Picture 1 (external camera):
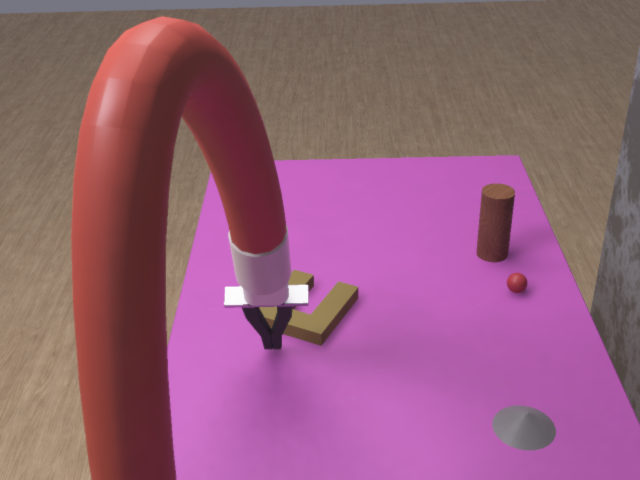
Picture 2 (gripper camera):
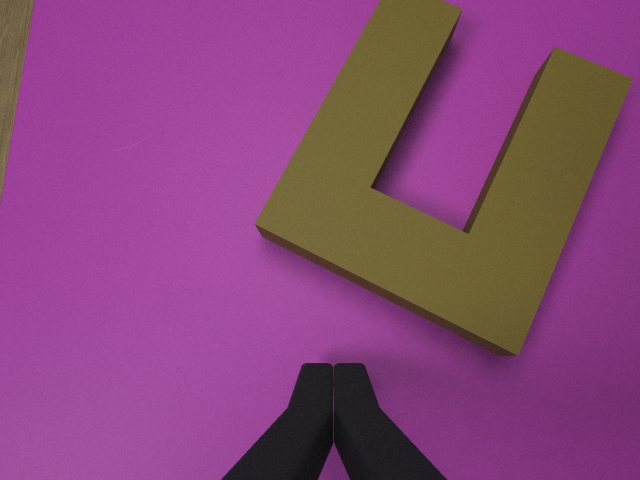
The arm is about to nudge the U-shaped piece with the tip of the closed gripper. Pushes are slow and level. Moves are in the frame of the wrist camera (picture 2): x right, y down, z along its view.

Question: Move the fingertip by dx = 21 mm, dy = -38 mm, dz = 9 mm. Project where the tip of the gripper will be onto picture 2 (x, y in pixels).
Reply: [395, 258]

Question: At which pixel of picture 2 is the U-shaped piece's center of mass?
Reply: [436, 172]

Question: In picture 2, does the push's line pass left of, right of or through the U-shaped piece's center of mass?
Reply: Through it

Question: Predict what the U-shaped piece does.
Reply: It slides along with almost no turn.

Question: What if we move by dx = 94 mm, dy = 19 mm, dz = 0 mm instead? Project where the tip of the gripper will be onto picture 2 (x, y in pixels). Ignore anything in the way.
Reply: [633, 442]
